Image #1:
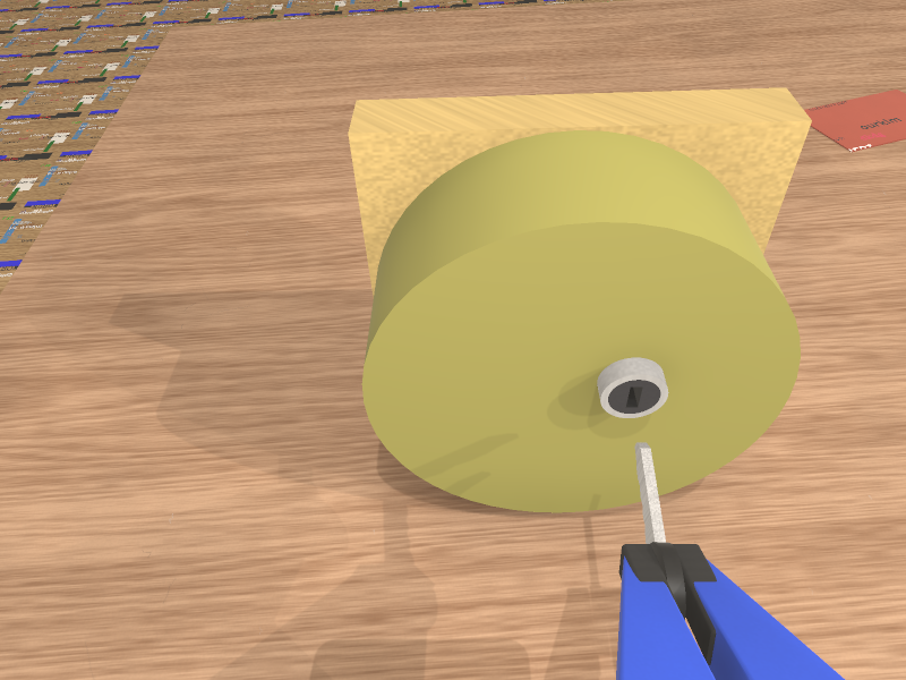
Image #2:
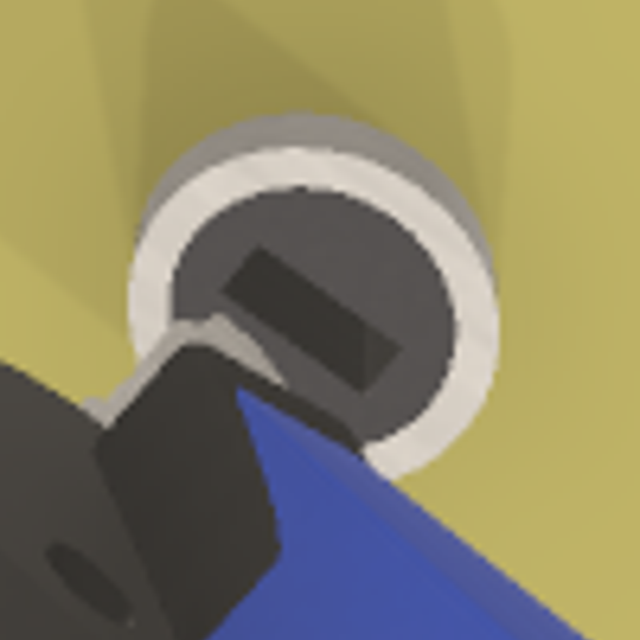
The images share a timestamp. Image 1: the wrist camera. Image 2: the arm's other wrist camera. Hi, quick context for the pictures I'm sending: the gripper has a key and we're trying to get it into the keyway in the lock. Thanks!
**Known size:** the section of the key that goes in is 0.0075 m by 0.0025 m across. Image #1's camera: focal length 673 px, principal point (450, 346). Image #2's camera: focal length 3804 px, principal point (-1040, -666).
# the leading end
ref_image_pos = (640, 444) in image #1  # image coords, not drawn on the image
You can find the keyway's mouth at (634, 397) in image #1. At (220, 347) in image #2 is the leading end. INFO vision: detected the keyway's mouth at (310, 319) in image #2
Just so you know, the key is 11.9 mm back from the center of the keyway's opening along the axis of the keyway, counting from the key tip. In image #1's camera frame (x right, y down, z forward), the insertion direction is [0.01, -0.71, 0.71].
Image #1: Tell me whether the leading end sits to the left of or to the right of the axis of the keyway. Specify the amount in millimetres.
left, 1 mm

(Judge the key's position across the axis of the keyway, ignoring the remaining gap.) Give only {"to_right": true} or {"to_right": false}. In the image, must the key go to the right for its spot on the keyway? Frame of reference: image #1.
{"to_right": true}

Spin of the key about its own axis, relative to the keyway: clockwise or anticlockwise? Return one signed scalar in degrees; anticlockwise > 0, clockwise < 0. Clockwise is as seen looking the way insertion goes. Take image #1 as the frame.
-2

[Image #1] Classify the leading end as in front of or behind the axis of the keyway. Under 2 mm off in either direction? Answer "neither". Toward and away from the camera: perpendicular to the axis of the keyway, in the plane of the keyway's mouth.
behind

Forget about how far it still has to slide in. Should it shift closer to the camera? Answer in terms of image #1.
Yes

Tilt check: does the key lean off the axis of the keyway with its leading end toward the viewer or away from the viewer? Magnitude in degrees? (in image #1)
toward, 7 deg

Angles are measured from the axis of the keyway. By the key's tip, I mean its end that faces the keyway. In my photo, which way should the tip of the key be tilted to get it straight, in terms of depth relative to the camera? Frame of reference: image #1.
Away from the camera

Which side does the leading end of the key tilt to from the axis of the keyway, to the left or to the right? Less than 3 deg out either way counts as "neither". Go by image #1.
right

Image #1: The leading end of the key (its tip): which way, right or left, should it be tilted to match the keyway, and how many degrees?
Left, 4°

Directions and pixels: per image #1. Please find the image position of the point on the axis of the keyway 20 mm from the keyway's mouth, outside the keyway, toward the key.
(649, 460)

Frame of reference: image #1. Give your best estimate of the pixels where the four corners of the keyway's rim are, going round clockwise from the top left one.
(630, 386), (643, 386), (637, 407), (625, 407)

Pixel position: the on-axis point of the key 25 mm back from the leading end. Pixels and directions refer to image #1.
(655, 540)

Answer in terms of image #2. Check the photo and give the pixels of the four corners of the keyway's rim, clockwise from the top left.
(258, 243), (402, 347), (363, 395), (219, 291)

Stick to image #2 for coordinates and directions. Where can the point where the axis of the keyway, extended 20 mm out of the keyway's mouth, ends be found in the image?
(304, 470)

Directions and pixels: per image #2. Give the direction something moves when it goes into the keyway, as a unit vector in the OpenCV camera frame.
[0.35, -0.10, 0.93]

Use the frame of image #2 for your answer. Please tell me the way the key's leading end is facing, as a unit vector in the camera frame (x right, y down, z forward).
[0.44, 0.00, 0.90]

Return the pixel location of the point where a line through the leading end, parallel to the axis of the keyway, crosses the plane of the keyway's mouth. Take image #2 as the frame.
(229, 264)

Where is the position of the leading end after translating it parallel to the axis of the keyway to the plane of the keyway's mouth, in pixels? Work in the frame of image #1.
(632, 408)

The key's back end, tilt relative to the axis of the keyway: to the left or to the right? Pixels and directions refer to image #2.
left

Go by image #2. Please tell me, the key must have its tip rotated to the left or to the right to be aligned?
To the left.
